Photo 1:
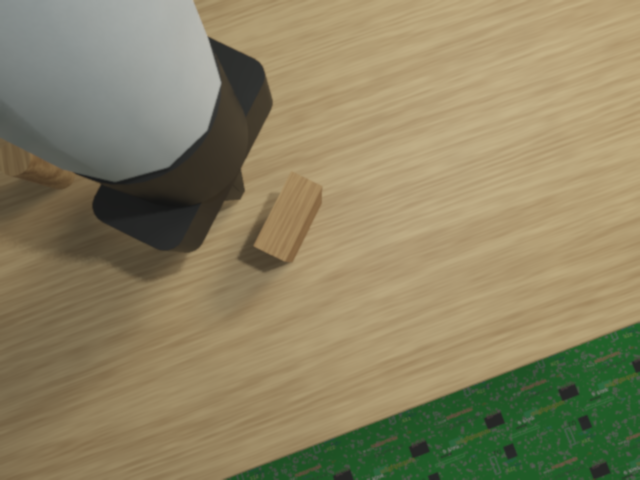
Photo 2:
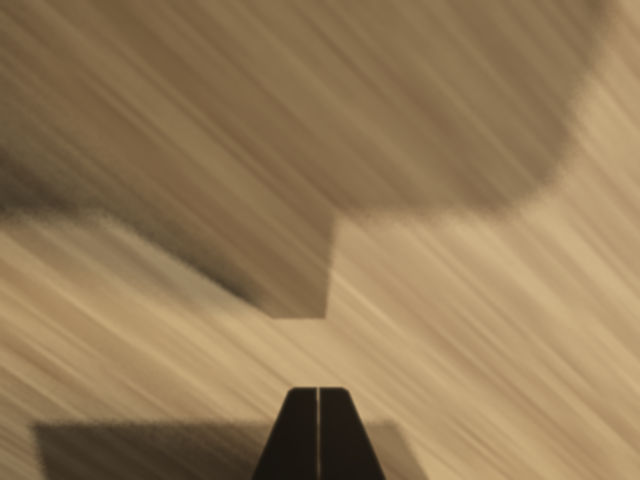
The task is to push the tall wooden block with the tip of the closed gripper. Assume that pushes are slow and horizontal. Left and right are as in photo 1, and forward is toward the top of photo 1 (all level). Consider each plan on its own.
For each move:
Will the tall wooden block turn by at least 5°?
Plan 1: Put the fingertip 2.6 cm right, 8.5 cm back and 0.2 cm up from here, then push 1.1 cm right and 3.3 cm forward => No
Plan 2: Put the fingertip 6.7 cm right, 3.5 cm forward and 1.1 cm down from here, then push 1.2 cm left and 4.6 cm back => No
